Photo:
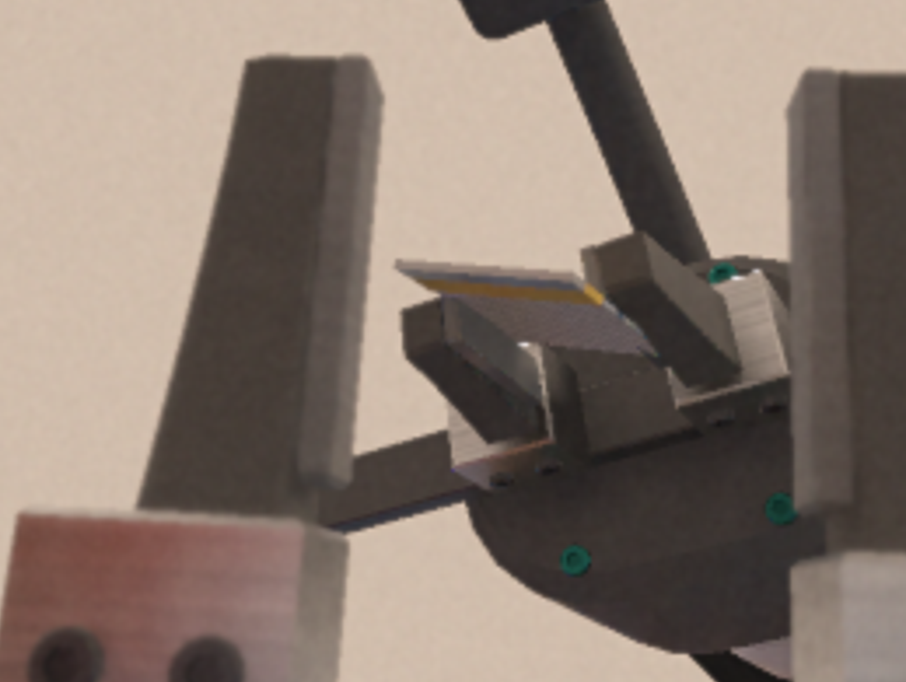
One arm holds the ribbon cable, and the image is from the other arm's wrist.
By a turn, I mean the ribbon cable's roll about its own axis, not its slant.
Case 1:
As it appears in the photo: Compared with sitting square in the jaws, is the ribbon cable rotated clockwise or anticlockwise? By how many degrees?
Clockwise, 22 degrees
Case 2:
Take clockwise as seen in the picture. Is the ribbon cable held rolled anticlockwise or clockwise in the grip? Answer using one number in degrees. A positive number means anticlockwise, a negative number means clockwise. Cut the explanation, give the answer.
-22
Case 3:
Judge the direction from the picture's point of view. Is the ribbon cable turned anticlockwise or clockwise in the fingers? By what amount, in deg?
Clockwise, 22 degrees
